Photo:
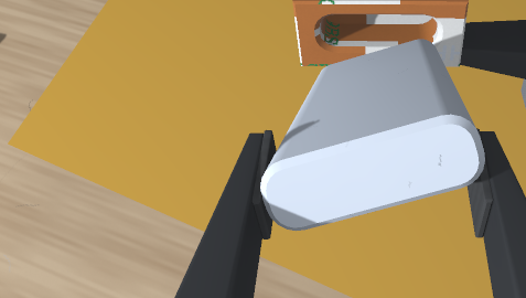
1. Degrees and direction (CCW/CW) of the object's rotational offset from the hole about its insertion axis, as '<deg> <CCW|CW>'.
17 CCW

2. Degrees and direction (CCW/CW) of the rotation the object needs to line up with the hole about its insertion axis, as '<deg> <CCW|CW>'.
17 CW

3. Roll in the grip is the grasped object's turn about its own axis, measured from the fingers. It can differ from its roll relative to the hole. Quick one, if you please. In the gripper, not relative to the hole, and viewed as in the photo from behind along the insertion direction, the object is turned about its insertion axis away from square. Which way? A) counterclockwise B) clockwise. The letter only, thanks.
A

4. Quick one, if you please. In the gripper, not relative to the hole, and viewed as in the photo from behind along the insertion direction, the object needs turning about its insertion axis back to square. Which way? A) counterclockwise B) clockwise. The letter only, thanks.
B

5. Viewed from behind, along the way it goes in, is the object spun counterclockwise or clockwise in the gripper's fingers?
counterclockwise

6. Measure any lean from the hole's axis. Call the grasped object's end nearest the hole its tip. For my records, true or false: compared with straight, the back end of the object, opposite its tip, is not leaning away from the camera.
True

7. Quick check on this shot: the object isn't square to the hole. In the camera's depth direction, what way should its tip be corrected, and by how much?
Toward the camera, 32°

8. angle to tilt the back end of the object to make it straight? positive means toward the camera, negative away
-32°

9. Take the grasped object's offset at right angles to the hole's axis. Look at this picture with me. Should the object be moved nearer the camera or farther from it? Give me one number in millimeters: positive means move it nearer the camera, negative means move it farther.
+3.0 mm
